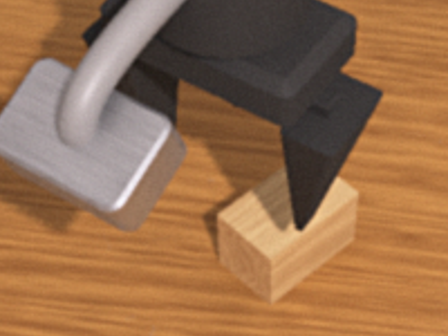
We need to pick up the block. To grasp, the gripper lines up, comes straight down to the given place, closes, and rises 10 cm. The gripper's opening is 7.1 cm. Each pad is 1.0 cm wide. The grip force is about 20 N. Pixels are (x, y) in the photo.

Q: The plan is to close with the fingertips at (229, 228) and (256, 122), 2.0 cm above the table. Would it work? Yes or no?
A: No
